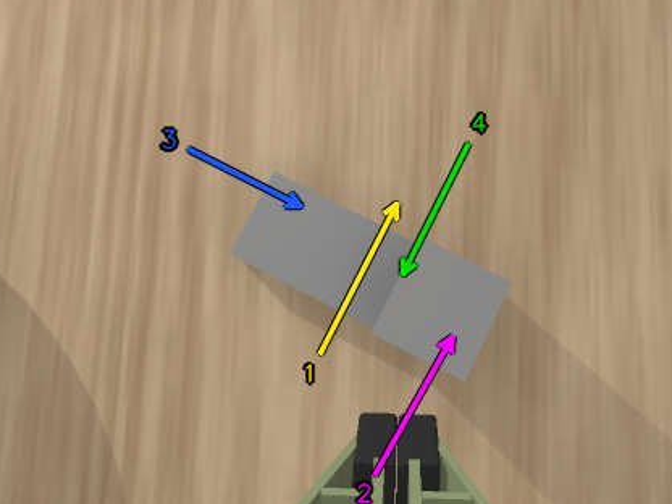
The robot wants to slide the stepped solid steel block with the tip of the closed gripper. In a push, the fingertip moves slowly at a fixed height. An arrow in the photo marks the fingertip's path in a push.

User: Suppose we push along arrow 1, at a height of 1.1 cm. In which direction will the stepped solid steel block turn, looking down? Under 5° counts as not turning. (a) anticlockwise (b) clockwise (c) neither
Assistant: b

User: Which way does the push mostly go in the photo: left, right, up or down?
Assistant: up

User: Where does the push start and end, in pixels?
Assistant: From (320, 353) to (396, 204)
